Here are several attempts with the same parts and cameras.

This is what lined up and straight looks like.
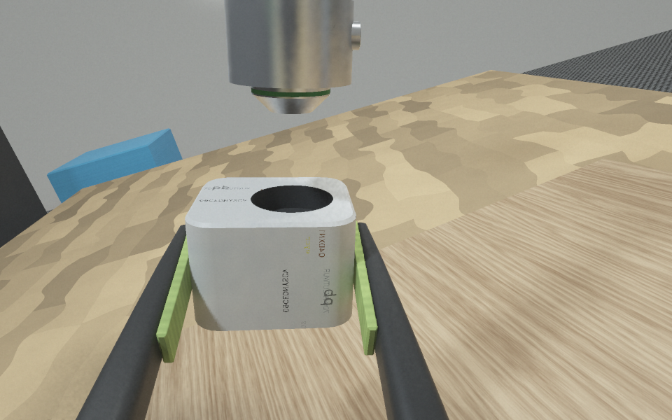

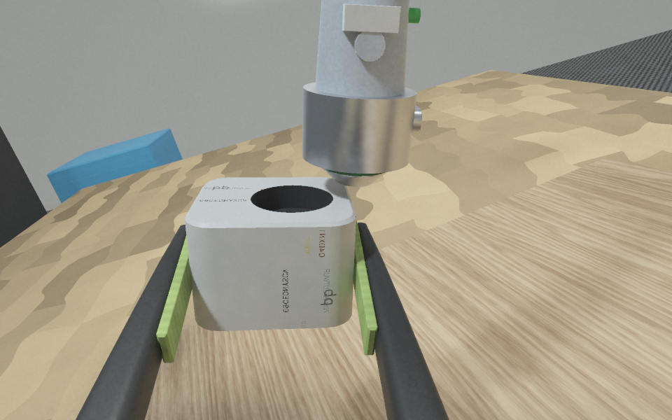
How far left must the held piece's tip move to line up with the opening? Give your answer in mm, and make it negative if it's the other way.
16
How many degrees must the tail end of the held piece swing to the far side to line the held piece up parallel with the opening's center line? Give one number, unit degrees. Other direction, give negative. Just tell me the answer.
2
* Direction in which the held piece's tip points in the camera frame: [-0.05, 0.92, 0.40]
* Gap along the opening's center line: 3 mm

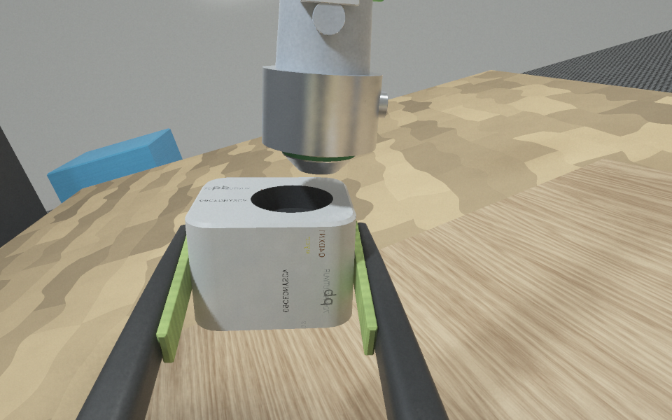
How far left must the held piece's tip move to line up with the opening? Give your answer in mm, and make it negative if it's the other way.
6
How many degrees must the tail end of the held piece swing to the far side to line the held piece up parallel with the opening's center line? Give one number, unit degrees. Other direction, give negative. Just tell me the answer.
-1
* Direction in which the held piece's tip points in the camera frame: [-0.07, 0.94, 0.35]
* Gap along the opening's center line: 7 mm

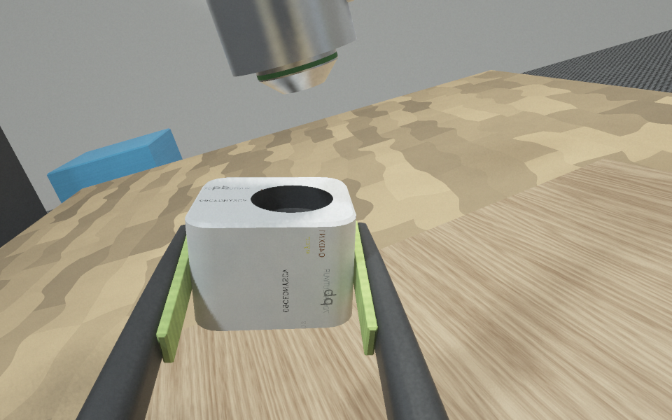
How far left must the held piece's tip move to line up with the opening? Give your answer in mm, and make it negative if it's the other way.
3
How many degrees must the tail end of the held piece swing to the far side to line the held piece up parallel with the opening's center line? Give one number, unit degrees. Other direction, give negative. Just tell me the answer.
1
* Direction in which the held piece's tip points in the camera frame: [0.27, 0.88, 0.39]
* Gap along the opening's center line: 28 mm

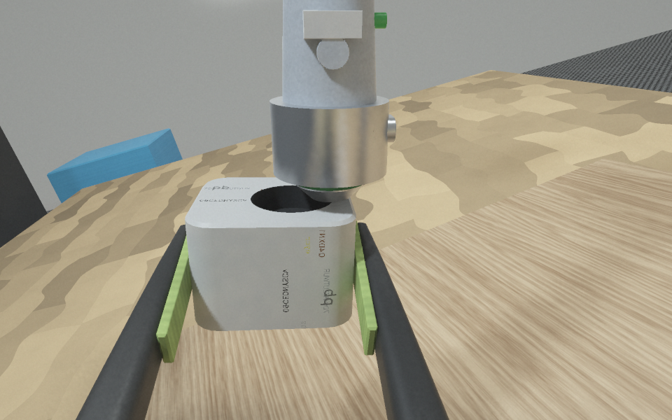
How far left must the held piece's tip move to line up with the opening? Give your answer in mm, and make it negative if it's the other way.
10
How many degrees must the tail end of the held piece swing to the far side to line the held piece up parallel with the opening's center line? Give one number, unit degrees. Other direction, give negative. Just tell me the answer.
0
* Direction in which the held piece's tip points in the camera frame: [0.00, 0.93, 0.36]
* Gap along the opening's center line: 1 mm

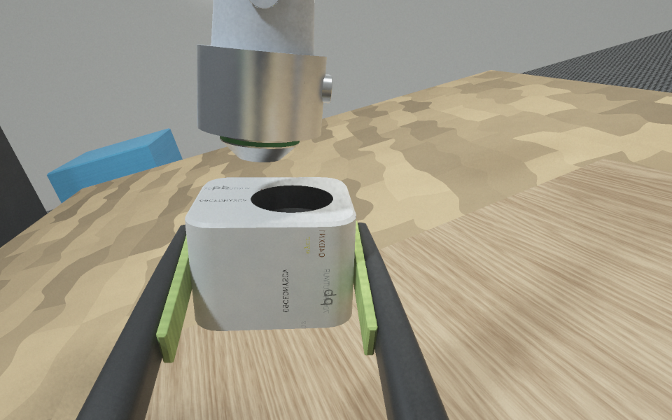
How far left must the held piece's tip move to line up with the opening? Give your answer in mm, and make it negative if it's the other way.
-8
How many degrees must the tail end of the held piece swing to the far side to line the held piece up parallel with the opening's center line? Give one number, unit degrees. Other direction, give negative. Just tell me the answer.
-2
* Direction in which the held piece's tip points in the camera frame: [-0.09, 0.94, 0.33]
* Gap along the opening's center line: 11 mm

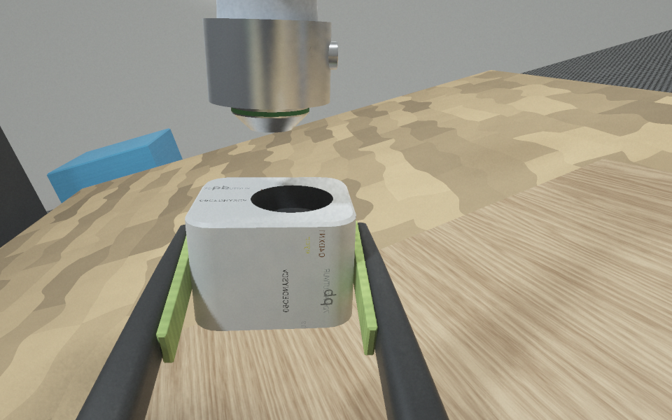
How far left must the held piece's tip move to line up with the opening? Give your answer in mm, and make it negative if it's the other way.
-5
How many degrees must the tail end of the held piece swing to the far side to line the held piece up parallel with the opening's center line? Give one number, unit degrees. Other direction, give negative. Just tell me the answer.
0
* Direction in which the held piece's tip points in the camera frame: [-0.03, 0.93, 0.36]
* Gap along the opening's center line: 18 mm

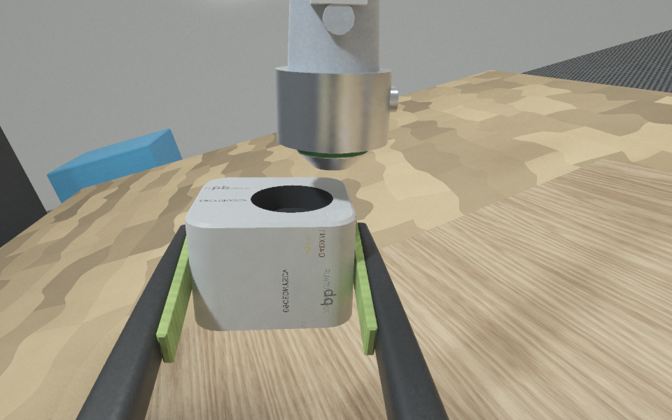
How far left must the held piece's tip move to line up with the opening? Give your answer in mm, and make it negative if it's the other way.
10
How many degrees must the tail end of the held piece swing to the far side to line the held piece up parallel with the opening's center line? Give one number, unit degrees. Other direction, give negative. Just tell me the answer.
0
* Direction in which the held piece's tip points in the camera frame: [-0.02, 0.93, 0.36]
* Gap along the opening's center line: 7 mm
